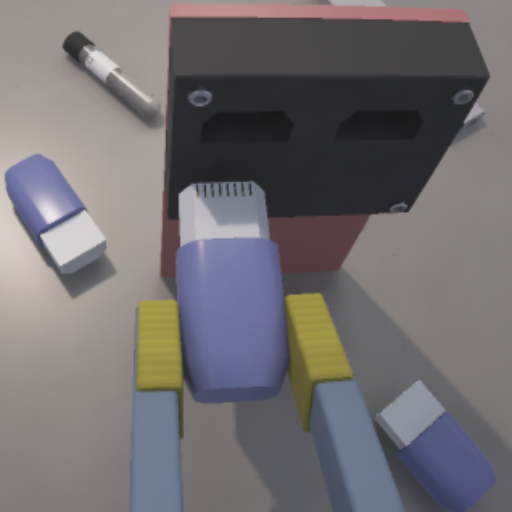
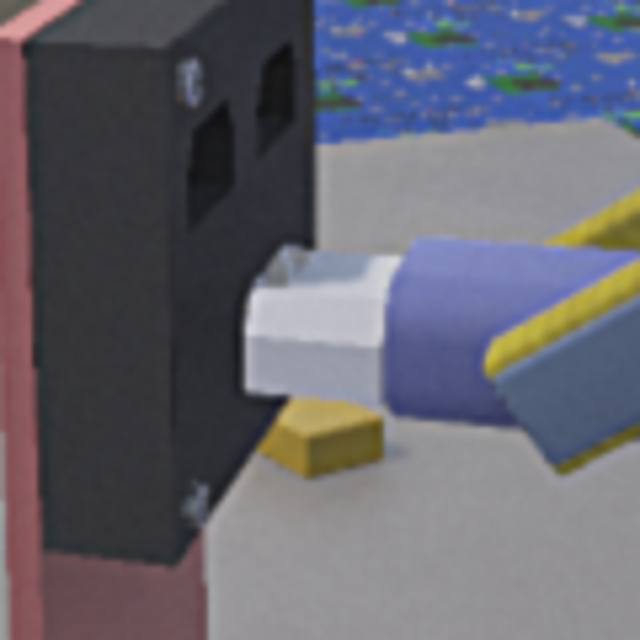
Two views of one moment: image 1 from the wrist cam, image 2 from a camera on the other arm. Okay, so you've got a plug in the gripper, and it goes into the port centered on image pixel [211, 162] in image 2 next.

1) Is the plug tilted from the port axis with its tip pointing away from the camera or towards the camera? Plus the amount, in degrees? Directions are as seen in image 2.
0.0 degrees

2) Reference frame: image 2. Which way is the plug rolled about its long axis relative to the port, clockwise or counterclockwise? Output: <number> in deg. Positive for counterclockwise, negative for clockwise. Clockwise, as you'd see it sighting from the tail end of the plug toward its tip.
1.4

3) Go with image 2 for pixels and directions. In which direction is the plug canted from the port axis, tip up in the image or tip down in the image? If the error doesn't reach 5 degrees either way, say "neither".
neither
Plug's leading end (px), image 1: x=221, y=194
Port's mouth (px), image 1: x=247, y=127
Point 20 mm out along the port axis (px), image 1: x=256, y=204
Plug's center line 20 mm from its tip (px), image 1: x=227, y=270
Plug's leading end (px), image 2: x=266, y=313
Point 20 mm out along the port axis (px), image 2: x=381, y=172
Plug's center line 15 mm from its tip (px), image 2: x=395, y=324
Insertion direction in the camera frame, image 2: [-0.92, -0.05, 0.39]
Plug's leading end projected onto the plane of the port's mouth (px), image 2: x=202, y=308
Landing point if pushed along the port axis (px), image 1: x=219, y=166

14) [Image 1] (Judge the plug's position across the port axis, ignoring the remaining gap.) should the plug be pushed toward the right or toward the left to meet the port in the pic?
toward the right

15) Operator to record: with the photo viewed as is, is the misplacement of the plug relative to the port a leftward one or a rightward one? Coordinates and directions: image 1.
Leftward
